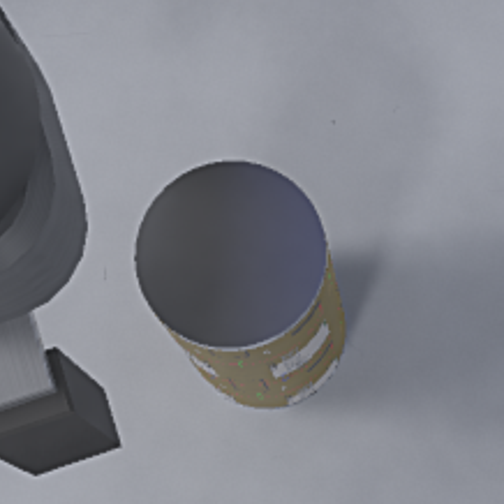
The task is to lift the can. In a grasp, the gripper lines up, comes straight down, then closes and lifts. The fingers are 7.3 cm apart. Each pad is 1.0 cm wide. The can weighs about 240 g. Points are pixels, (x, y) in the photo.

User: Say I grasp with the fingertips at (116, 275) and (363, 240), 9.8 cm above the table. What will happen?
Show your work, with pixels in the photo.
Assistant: Way in: clear.
The fingers overlap it by 3.6 cm from their tips.
Width at the pads: 5.2 cm
Once gripped, the pads press on it head-on.
Weight: about 240 g
Center of mass: (251, 296), 0.6 cm horizontally from the middle of where it's gripped
The pads can hold that.
Answer: It's held firmly, and lifts cleanly.
